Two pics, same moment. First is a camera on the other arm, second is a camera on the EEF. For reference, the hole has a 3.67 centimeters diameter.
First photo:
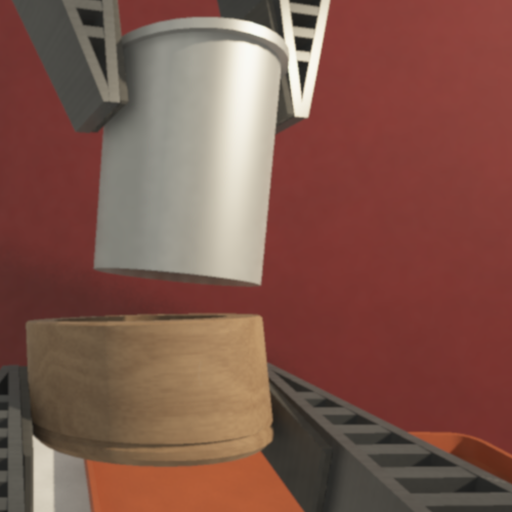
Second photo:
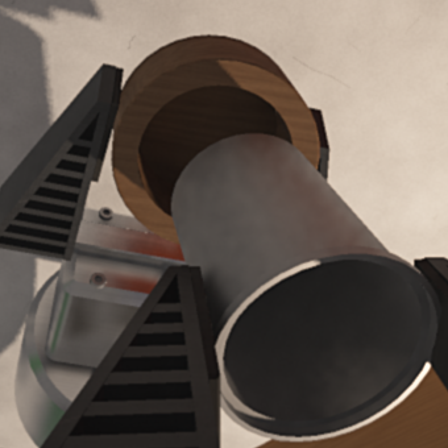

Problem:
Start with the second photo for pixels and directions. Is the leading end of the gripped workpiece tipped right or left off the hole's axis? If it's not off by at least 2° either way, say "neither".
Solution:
Left
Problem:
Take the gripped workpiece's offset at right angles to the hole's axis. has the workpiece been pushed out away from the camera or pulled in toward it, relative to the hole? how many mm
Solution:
pushed out away from the camera, 8 mm
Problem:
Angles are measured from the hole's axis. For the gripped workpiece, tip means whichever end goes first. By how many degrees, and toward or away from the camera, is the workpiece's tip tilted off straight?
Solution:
5.9 degrees, toward the camera.
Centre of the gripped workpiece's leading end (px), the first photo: (173, 277)
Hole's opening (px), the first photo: (137, 318)
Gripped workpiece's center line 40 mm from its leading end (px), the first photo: (187, 97)
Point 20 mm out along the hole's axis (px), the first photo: (131, 227)
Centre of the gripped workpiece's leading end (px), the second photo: (243, 200)
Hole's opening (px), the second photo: (215, 159)
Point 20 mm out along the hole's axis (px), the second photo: (226, 199)
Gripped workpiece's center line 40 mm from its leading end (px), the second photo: (311, 322)
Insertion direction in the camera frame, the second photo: [-0.02, -0.35, 0.94]
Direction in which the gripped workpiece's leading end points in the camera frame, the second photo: [-0.15, -0.41, 0.90]
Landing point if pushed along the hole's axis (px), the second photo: (238, 183)
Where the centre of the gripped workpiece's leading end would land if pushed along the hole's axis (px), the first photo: (176, 317)
